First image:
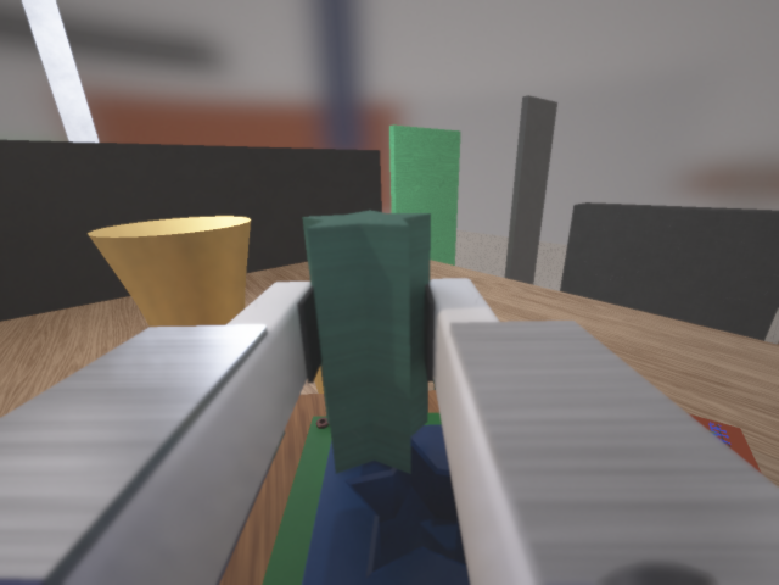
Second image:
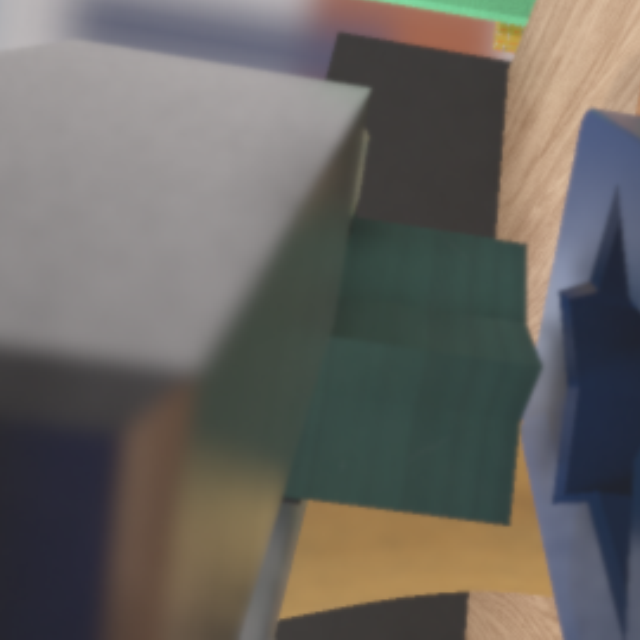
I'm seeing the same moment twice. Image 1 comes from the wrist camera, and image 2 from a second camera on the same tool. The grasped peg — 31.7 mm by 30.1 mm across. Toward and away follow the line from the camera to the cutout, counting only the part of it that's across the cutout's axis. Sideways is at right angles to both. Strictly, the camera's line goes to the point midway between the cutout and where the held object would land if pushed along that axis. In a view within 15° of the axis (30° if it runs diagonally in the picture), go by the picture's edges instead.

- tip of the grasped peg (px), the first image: [376, 434]
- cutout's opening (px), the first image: [417, 500]
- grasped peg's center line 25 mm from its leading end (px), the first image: [372, 362]
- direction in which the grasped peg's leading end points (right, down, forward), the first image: [0.03, 0.94, 0.34]
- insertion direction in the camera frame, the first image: [0.03, 0.94, 0.34]
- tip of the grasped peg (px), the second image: [511, 372]
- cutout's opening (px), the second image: [598, 381]
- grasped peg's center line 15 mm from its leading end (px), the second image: [398, 356]
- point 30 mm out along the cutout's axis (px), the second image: [308, 338]
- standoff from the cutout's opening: 5.0 mm
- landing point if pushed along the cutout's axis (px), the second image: [548, 378]
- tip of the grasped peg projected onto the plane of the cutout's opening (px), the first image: [377, 447]
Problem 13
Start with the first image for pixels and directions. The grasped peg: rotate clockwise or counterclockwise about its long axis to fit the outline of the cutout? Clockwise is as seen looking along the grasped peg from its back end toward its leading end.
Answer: counterclockwise
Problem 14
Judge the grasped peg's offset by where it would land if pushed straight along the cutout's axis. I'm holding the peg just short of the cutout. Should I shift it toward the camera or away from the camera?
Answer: I should shift it toward the camera.
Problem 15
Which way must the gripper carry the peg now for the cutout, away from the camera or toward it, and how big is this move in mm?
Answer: Toward the camera, 17.2 mm.
